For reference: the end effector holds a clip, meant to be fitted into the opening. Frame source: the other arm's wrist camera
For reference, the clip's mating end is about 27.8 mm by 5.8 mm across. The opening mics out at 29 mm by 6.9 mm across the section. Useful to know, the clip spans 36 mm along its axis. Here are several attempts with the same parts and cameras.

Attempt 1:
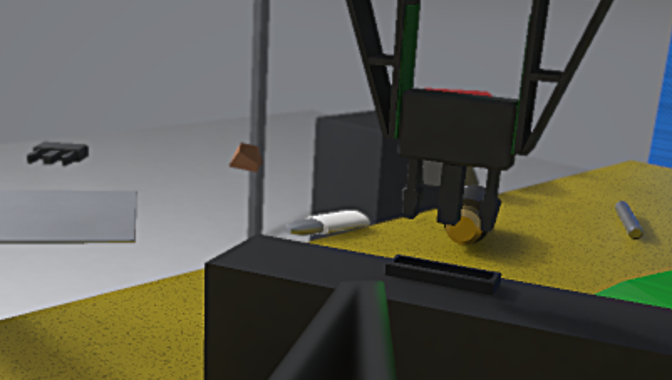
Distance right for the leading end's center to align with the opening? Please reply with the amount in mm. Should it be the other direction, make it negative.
0
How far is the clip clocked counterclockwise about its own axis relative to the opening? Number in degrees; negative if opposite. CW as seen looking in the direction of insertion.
0
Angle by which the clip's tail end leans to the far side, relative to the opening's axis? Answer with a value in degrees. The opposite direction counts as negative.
0
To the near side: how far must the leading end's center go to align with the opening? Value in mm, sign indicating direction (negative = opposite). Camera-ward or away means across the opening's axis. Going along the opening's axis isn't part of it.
0
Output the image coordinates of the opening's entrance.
(443, 267)
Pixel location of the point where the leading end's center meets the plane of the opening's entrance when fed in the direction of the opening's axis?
(443, 267)

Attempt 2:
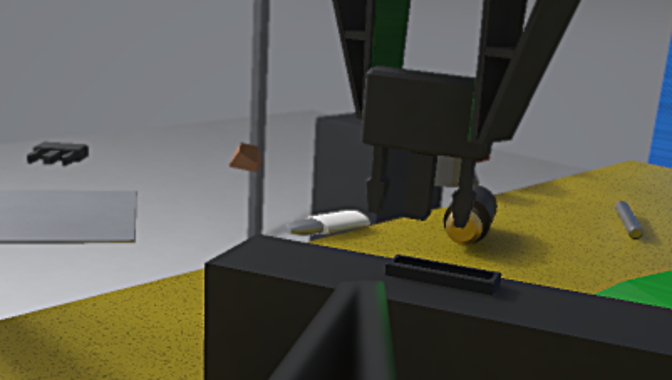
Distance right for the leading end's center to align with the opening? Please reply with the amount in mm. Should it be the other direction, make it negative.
8
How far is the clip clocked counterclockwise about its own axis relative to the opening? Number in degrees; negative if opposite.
3
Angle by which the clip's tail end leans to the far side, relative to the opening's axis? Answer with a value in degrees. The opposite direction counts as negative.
-3
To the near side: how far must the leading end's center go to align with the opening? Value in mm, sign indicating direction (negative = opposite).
-26
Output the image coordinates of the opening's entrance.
(443, 267)
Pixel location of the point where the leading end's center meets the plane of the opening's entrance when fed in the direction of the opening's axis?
(410, 295)

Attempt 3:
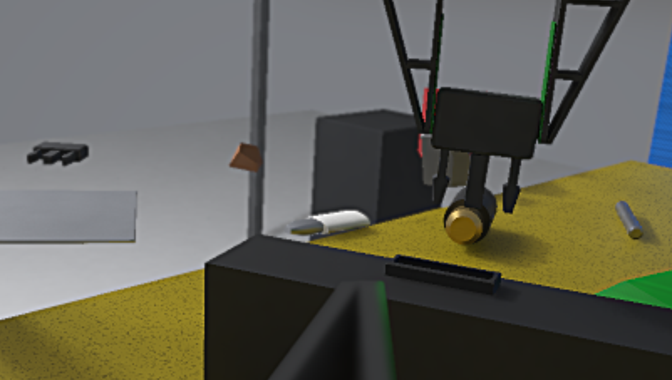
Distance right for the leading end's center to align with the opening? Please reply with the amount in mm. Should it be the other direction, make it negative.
-6
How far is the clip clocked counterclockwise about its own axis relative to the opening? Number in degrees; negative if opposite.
14
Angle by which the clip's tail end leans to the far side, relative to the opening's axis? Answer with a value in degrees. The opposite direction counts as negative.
2
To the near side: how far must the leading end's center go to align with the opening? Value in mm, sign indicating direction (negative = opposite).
34
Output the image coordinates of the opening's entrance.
(443, 267)
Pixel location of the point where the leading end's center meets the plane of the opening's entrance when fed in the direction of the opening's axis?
(468, 236)

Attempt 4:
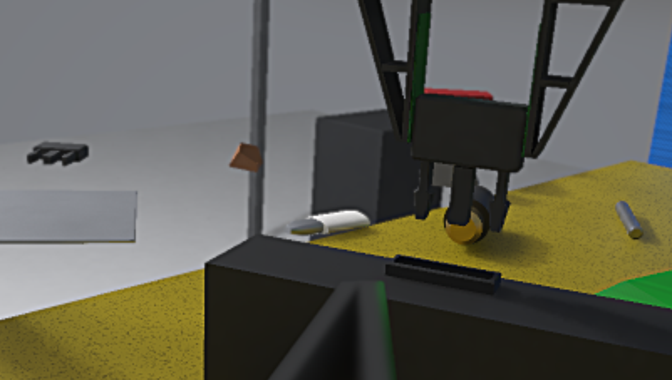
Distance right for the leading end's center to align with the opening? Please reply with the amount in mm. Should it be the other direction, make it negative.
-3
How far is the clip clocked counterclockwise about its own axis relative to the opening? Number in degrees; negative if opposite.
2
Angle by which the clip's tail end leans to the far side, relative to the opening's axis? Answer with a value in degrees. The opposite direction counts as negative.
1
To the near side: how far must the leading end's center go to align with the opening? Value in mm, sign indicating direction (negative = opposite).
9
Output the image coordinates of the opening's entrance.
(443, 267)
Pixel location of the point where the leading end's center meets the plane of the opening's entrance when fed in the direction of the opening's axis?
(454, 259)

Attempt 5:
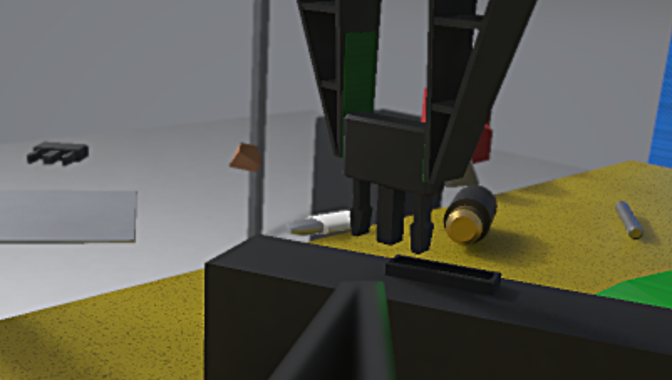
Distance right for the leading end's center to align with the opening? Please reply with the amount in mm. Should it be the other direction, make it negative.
16
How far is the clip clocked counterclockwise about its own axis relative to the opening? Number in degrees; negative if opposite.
-19
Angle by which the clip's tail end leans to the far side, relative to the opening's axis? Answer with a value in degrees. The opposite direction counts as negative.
-2
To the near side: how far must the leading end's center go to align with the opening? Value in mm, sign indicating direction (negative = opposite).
4
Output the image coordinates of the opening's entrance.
(443, 267)
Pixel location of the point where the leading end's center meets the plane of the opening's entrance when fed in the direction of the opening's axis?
(388, 258)

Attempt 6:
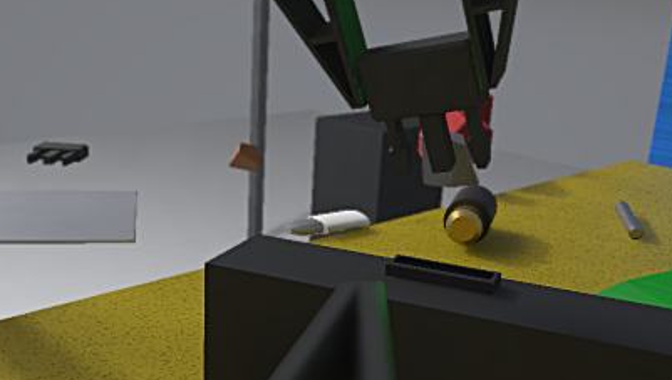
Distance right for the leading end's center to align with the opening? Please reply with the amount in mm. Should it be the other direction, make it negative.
3
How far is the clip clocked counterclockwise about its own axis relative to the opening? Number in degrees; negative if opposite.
0
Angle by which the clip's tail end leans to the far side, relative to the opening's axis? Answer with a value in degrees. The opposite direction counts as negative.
-13
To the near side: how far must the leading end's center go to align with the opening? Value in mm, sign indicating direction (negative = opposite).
-1
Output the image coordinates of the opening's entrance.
(443, 267)
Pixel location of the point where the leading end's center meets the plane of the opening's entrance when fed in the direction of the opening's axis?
(434, 267)

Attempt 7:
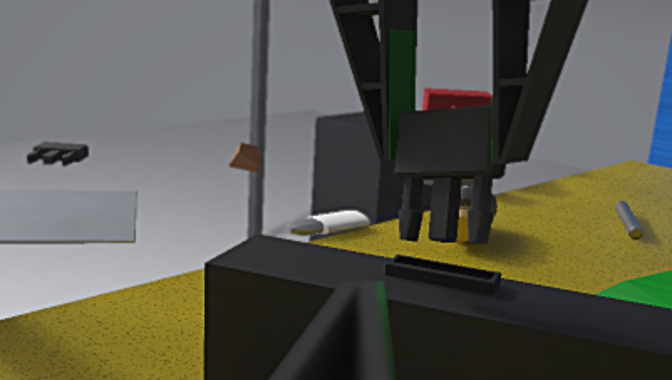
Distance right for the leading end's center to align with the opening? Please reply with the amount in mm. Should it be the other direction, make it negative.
1
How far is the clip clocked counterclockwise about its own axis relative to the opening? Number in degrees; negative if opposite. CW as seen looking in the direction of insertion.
-19
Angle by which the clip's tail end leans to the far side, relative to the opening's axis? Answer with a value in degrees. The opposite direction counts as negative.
21
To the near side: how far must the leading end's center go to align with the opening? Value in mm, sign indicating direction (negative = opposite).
-11
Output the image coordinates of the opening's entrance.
(443, 267)
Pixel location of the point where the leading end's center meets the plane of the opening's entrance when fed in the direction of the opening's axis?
(438, 280)

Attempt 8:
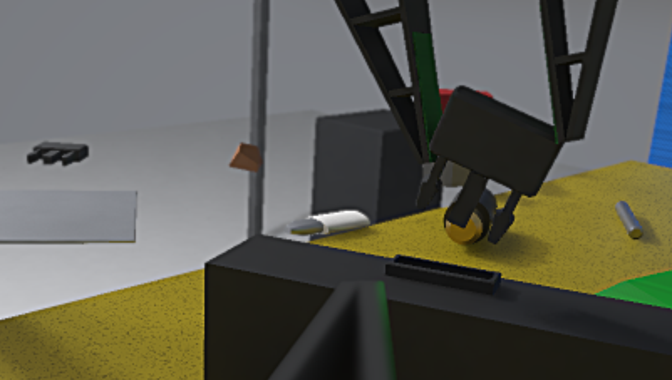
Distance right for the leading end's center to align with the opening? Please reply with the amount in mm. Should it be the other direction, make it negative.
-2
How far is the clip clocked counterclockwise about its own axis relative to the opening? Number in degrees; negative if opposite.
5
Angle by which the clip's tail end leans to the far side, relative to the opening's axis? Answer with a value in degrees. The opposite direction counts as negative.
-14
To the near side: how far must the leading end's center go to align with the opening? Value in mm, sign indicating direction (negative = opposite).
1
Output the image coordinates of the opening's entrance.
(443, 267)
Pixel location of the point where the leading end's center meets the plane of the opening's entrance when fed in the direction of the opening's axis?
(452, 266)
